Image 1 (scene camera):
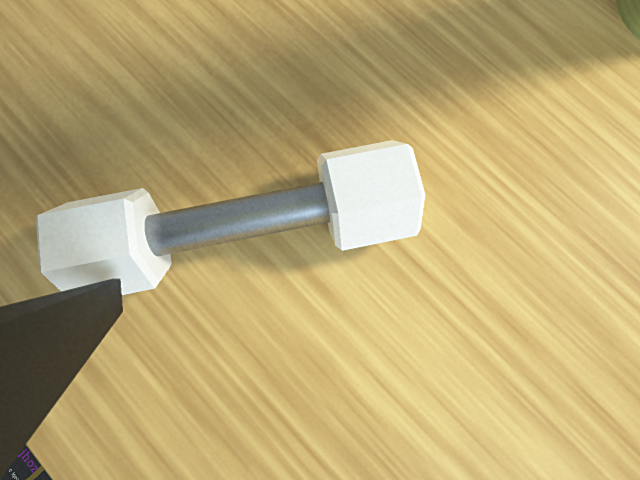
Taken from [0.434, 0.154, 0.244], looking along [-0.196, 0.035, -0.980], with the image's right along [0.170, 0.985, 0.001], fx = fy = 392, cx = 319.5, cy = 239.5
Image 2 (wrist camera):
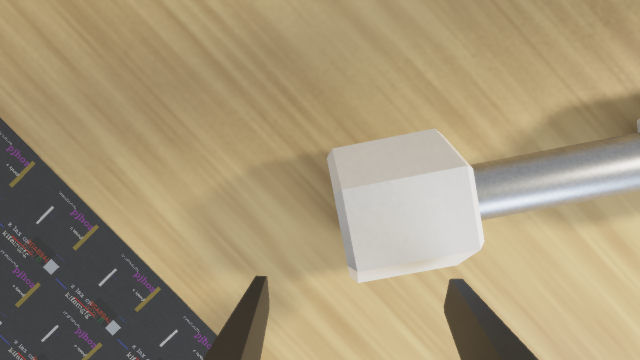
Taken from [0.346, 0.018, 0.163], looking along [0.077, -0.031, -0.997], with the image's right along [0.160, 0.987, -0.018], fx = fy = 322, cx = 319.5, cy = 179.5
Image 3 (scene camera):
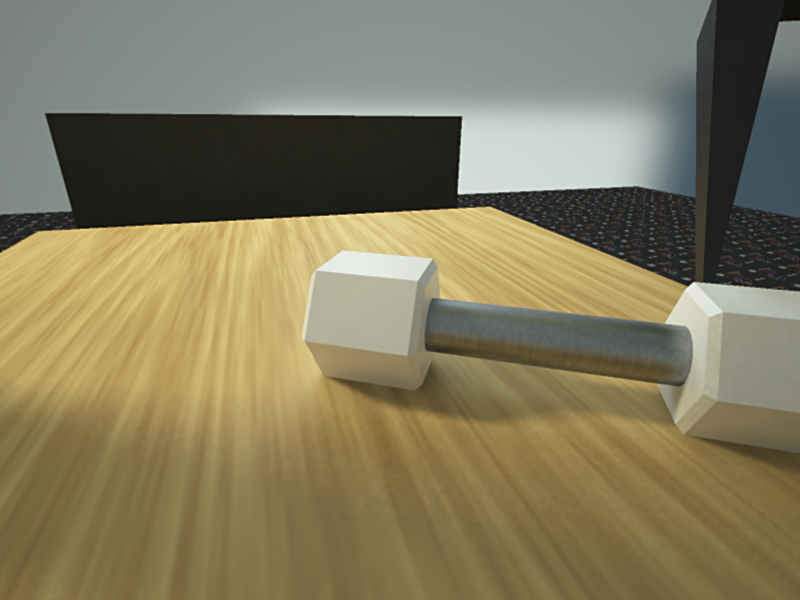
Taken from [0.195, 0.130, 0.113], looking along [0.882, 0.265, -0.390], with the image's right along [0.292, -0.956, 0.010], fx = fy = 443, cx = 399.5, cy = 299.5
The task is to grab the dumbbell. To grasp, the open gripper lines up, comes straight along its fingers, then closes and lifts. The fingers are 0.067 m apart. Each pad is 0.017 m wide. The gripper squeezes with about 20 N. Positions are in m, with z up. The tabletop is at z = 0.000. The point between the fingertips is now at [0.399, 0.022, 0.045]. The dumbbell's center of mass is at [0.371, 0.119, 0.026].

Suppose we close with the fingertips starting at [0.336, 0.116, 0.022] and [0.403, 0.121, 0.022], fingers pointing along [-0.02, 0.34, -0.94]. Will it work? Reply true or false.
true
